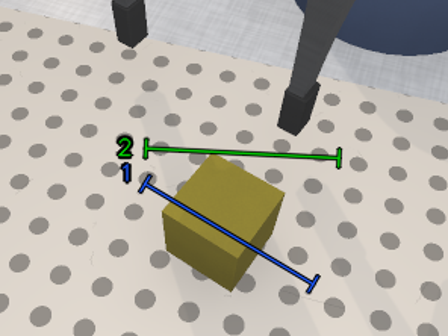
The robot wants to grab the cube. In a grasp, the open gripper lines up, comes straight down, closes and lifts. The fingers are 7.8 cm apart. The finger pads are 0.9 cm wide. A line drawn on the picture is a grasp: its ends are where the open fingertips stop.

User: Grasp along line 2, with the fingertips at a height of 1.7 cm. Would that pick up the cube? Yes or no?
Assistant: No
